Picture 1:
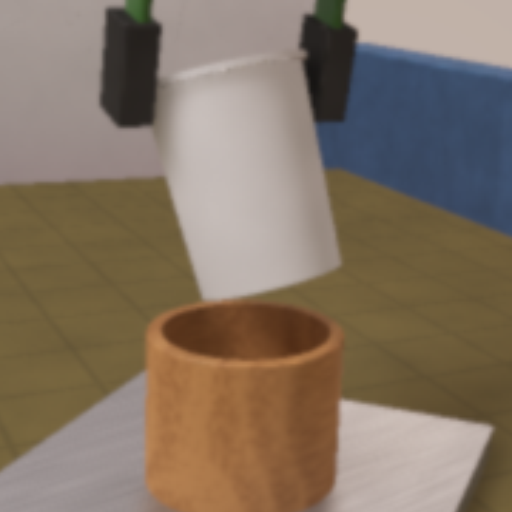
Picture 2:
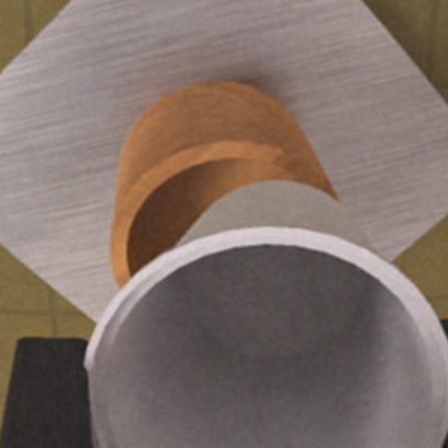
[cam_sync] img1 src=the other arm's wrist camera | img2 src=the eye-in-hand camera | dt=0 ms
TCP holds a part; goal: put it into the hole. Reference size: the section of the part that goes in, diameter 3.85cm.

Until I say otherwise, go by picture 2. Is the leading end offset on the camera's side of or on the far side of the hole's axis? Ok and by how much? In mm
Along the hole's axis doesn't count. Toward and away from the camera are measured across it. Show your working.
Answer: Picture 2: leading end at [275, 273], hole at [230, 252]
Picture 1: leading end at [272, 280], hole at [246, 329]
Let g be the gap along the axis, d the offset away from picture 2's camera, and s the offset to the right in picture 2
s ≈ 8.3 mm
In picture 2 it looks 5.9 mm out along the axis: 0.53 g + 0.85 d - 0.04 s = 5.9
In picture 1 it looks 13.5 mm out along the axis: 0.94 g - 0.27 d + 0.2 s = 13.5
Solving: g = 12.5 mm, d = -0.4 mm
=> 0.4 mm to the camera's side
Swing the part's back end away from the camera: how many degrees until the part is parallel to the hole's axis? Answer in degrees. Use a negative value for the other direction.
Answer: 18
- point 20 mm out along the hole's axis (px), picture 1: [249, 258]
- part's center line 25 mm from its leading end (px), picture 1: [250, 191]
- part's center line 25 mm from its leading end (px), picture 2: [273, 316]
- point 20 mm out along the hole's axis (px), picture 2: [239, 305]
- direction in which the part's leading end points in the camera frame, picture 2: [0.18, -0.03, 0.98]
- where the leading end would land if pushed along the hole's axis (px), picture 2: [267, 242]
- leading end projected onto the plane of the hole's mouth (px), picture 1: [270, 323]
